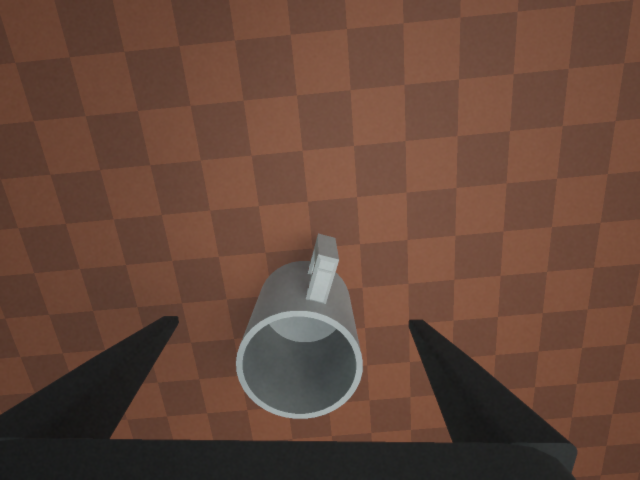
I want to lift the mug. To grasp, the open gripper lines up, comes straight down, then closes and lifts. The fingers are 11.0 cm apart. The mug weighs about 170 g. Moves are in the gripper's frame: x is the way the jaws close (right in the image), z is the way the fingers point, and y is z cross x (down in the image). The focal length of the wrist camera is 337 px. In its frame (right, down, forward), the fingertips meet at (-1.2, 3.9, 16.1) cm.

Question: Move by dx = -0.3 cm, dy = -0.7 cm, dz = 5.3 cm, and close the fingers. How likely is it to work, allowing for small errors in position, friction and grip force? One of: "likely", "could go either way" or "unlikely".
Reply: likely

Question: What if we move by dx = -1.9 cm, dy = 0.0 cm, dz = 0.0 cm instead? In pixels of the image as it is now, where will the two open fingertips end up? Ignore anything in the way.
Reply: (137, 319) and (368, 322)

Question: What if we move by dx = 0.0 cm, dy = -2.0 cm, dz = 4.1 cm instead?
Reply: (203, 253) and (393, 256)

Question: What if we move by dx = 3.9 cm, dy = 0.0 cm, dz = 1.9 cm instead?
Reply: (266, 302) and (472, 305)

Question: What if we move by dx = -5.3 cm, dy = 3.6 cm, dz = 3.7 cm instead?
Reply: (122, 341) and (302, 343)
